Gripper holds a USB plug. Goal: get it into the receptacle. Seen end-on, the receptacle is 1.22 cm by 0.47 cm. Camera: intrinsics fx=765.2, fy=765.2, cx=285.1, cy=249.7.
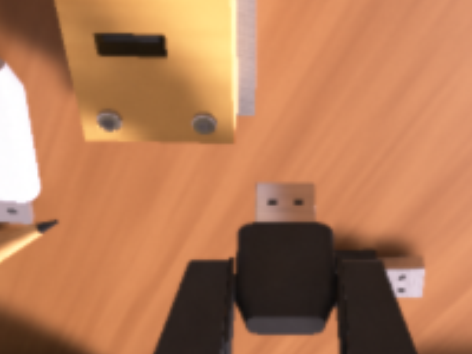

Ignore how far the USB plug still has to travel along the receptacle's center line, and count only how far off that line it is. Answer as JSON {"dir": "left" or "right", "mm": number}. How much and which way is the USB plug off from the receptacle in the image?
{"dir": "right", "mm": 31}
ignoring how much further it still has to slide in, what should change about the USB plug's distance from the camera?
make it closer
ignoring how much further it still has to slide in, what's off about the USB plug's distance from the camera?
it's too far
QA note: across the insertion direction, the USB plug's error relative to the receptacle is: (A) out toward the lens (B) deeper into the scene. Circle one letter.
B
